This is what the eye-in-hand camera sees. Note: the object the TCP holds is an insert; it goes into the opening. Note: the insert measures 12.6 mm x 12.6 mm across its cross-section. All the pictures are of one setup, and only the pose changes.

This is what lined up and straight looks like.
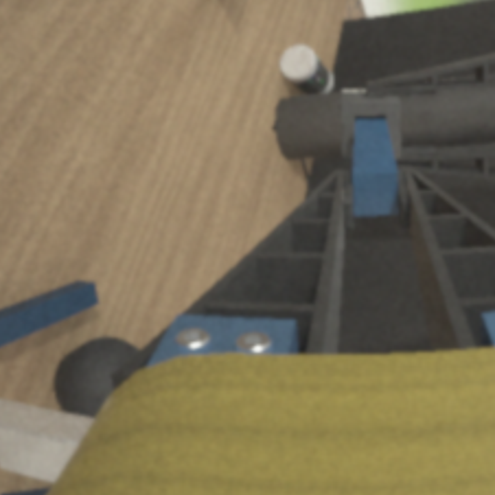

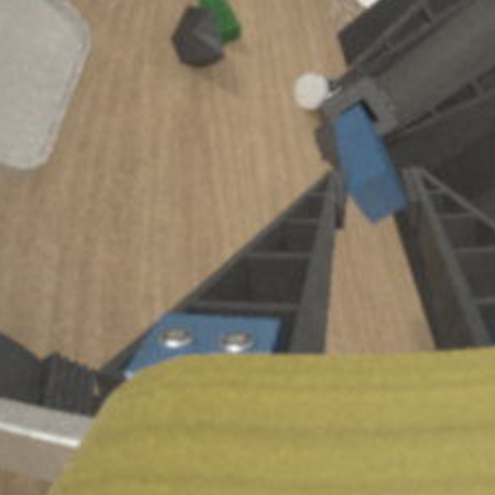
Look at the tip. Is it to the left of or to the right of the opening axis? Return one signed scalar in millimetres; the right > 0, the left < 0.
-2.2
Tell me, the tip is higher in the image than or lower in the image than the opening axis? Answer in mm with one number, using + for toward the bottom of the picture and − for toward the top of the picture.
-1.2
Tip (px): (354, 124)
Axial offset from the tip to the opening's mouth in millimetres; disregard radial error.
Hard to tell from nearly end-on: about 10 to 38 mm. A look from the side would help.

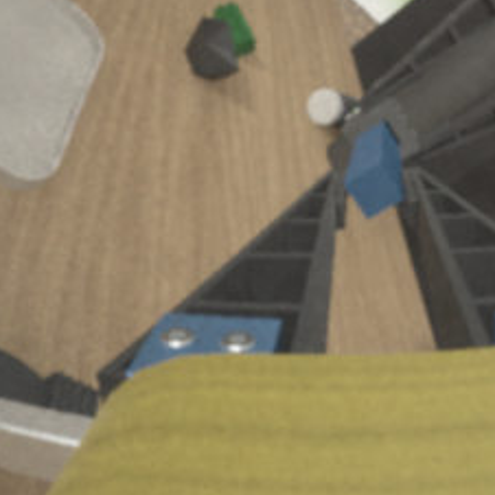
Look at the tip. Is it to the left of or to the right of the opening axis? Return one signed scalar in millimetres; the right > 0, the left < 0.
-1.5
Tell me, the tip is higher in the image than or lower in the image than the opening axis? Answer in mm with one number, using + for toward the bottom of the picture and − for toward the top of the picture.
-1.8
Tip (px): (378, 141)
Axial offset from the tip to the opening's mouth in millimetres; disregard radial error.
Hard to tell from nearly end-on: about 0 to 28 mm. A look from the side would help.

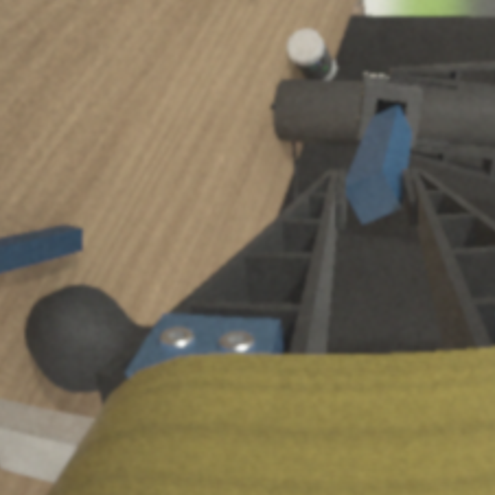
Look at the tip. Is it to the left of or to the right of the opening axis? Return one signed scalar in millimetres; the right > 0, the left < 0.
0.2
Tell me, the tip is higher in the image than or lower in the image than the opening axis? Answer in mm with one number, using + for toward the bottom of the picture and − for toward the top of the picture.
1.9
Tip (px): (391, 124)
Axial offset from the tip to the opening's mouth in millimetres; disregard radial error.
Hard to tell from nearly end-on: about 0 to 26 mm. A look from the side would help.

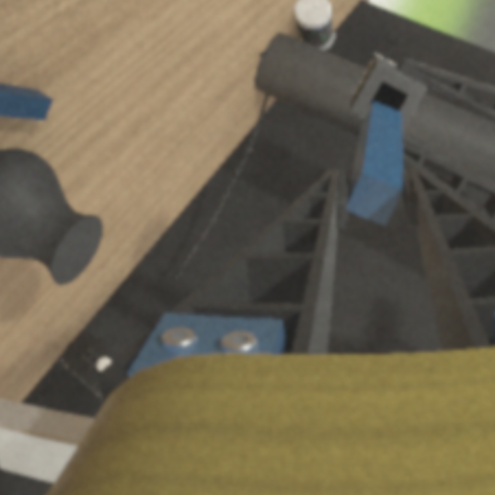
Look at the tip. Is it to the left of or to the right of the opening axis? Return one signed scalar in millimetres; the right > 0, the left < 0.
-3.4
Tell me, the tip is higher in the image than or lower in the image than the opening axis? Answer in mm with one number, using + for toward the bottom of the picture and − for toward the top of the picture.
5.5
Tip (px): (381, 120)
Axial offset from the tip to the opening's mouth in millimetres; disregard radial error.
Hard to tell from nearly end-on: about 4 to 32 mm. A look from the side would help.
